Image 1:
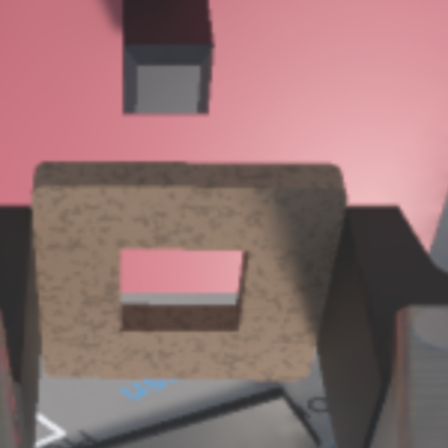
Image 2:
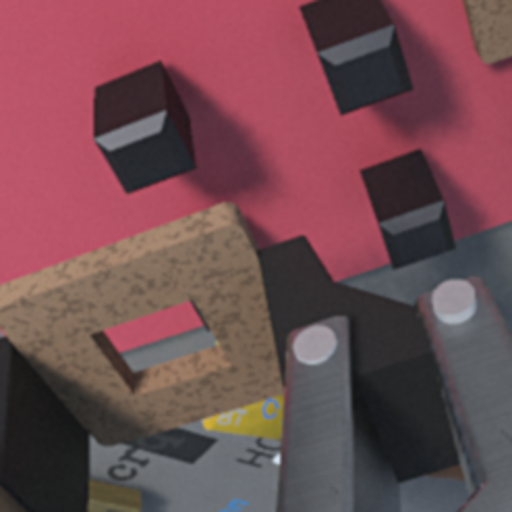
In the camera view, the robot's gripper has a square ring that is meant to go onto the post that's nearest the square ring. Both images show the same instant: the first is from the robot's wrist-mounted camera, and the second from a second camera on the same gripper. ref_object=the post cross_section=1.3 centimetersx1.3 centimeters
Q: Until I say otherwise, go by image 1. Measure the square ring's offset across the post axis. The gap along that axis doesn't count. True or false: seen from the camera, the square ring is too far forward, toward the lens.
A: True
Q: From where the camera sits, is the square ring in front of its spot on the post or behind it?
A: in front
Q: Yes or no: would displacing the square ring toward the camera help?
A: No
